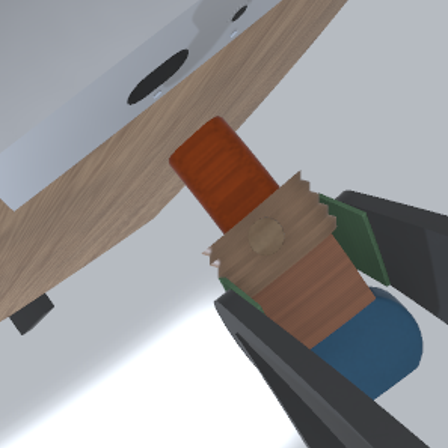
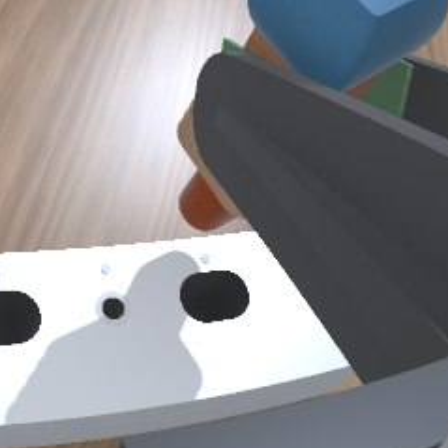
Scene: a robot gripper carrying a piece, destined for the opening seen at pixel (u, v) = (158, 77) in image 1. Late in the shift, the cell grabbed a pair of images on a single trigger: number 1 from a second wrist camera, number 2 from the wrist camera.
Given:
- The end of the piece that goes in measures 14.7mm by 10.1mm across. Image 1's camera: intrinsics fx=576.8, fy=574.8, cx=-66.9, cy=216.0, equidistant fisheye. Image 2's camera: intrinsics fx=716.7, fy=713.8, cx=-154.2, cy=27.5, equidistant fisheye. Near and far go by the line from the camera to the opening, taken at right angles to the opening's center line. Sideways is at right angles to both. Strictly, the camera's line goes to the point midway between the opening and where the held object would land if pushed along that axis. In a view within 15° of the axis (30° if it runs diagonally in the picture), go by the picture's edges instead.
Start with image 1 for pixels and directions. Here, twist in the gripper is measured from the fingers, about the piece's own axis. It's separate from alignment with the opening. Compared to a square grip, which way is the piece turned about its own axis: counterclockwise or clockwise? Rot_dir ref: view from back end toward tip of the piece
Counterclockwise
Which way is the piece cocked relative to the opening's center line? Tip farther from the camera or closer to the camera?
Farther
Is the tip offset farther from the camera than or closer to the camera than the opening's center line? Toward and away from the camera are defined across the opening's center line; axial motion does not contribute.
Farther
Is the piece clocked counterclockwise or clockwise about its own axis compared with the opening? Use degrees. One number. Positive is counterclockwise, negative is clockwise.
+19.8
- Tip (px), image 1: (194, 139)
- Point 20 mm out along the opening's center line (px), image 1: (231, 162)
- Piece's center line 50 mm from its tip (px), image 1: (343, 340)
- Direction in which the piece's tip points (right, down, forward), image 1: [-0.52, -0.78, 0.35]
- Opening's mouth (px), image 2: (215, 295)
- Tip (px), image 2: (210, 203)
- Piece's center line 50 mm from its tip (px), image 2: (341, 21)
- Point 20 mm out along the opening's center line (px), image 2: (261, 246)
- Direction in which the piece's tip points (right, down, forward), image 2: [0.00, 0.67, 0.74]
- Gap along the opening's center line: 10.6 mm
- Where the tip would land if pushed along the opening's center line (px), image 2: (190, 231)
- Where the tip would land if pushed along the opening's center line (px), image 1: (160, 100)
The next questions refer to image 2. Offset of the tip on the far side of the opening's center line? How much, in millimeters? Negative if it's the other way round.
+7.7
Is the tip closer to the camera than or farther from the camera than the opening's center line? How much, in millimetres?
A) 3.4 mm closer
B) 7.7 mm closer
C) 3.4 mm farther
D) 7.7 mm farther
D
